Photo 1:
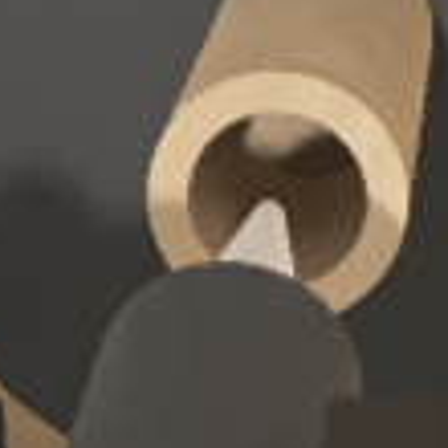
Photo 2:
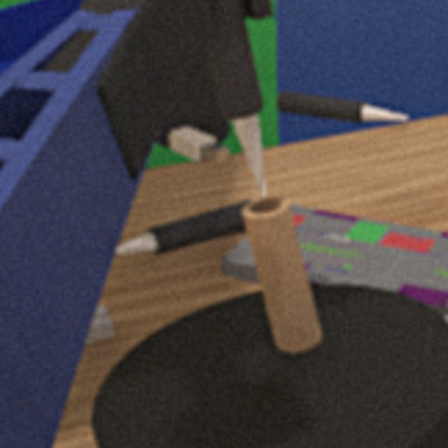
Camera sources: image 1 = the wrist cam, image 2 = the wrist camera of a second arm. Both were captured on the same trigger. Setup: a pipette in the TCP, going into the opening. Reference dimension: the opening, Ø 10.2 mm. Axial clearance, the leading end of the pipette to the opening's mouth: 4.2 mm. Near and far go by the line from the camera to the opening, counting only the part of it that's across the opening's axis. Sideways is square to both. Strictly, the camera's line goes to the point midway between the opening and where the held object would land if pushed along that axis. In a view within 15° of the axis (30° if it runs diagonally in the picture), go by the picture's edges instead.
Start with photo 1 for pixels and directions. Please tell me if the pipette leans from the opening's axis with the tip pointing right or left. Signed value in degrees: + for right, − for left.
-1

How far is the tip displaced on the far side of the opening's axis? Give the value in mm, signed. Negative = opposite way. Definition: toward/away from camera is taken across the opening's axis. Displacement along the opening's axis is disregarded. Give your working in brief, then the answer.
Photo 1: tip at (269, 215), opening at (277, 199)
Photo 2: tip at (263, 193), opening at (265, 206)
Let g be the gap along the axis, d the offset away from photo 1's camera, and s the offset to the right in photo 1
s ≈ -0.2 mm
In photo 1 it looks 1.0 mm out along the axis: 0.26 g + 0.97 d = 1.0
In photo 2 it looks 3.8 mm out along the axis: 0.92 g + 0.4 d = 3.8
Solving: g = 4.2 mm, d = -0.1 mm
Answer: -0.1

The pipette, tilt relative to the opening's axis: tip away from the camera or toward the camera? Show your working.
If it were straight, the pipette would be seen about 15° from end-on
It's seen about 19° from end-on
Its rear end leans 19 - 15 = 4° away from the camera, so its tip points toward the camera
Answer: toward
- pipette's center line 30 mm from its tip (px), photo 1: (222, 414)
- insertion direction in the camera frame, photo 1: [0.00, -0.33, 0.94]
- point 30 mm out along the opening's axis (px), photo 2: (245, 113)
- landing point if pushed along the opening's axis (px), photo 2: (266, 206)
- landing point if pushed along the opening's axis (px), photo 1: (274, 196)
